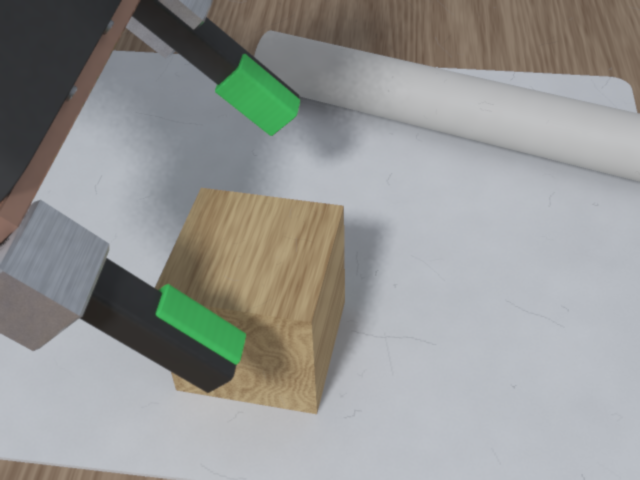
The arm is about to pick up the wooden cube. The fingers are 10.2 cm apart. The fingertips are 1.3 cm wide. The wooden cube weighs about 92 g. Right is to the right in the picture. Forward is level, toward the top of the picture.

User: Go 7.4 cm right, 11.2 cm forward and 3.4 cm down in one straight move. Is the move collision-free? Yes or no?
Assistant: No
